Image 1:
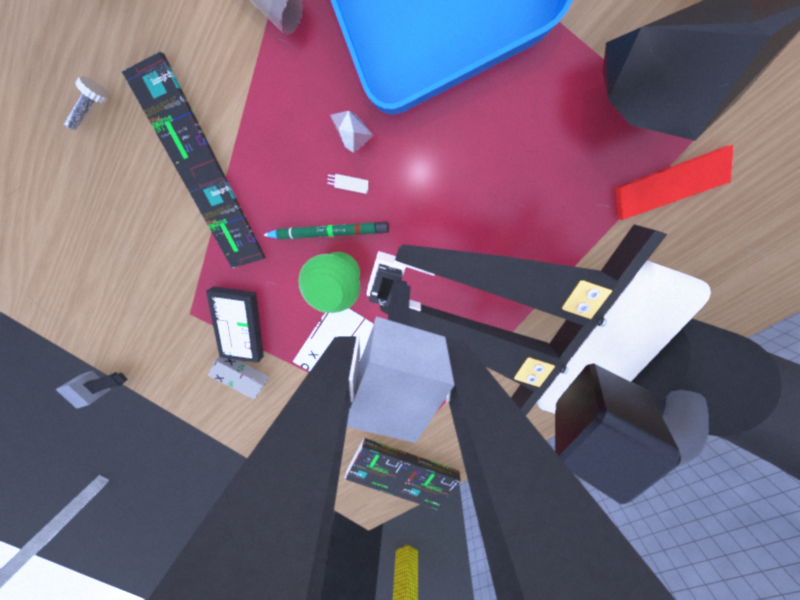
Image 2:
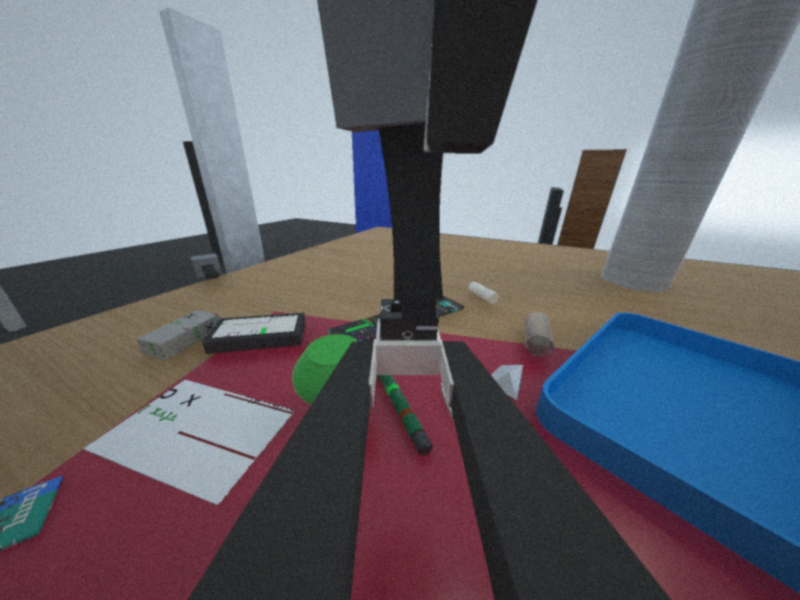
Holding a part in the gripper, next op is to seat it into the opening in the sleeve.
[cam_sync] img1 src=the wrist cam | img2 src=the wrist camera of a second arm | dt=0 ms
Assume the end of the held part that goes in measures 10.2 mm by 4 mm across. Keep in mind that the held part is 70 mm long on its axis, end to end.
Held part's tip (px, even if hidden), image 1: (399, 288)
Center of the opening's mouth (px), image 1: (385, 289)
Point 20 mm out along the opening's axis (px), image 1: (384, 308)
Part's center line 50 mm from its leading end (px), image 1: (396, 358)
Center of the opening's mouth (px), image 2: (408, 307)
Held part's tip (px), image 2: (418, 317)
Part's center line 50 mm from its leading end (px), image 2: (411, 123)
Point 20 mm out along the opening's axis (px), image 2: (410, 249)
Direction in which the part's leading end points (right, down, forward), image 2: [0.07, 0.86, 0.50]
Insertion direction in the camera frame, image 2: [0.00, 0.86, 0.52]
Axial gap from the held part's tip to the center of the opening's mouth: 0.5 mm
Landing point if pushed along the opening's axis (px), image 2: (418, 318)
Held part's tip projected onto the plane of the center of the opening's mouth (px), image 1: (399, 288)
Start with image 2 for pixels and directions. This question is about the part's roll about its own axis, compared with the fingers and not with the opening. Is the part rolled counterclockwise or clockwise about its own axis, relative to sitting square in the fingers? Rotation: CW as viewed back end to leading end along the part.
Clockwise
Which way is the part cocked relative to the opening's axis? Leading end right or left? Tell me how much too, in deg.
Right, 4.4°
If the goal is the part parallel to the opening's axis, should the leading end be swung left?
Yes
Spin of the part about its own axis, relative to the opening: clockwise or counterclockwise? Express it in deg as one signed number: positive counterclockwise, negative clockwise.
-1.5
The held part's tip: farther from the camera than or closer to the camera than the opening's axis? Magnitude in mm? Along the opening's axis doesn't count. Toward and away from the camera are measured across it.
Closer, 6.3 mm
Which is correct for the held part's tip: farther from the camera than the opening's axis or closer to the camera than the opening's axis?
Closer
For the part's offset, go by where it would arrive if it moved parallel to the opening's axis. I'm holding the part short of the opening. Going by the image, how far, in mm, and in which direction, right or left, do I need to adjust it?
3.3 mm, left
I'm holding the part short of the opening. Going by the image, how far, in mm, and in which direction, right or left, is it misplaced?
3.3 mm, right
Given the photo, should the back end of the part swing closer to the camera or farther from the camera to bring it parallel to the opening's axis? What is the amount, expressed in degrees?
Closer, 0.7°
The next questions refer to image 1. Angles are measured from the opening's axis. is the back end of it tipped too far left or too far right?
left
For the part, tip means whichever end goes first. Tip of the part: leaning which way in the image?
Right
